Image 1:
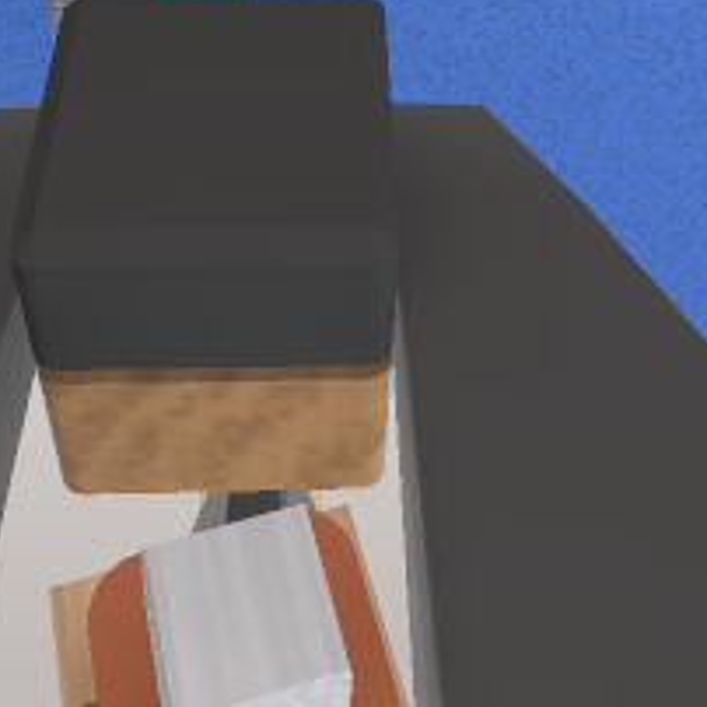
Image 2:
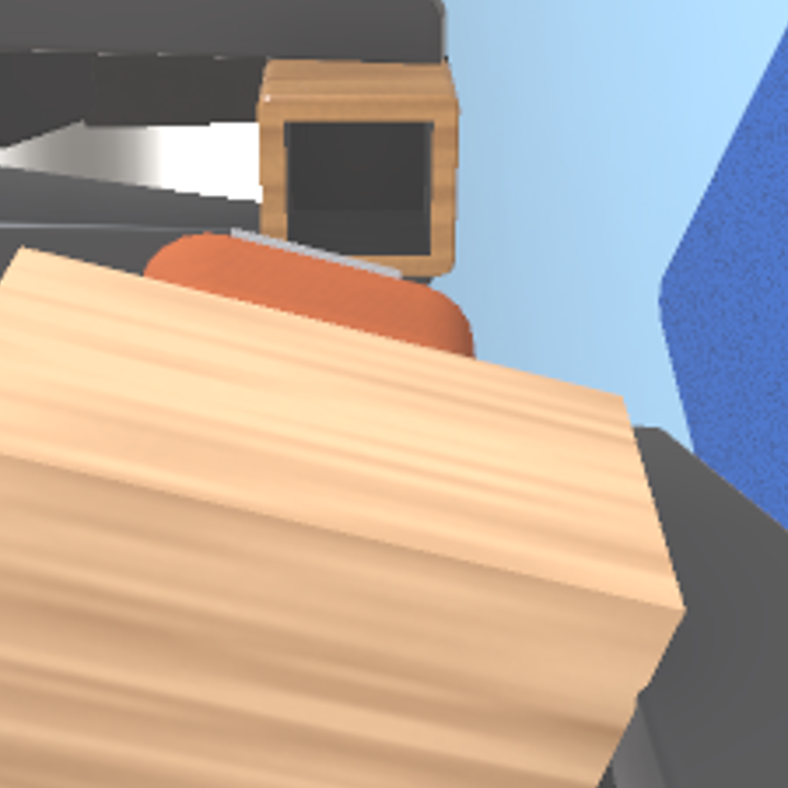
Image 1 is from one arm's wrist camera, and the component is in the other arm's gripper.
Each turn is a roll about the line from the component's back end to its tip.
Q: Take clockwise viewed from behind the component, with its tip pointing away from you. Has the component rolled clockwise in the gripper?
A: yes

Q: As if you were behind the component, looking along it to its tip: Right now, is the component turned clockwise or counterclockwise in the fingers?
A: clockwise

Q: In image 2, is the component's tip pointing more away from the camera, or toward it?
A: away

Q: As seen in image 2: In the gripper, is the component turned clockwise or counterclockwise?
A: clockwise

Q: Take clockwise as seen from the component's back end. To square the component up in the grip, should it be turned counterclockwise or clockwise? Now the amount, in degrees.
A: counterclockwise, 15.3 degrees
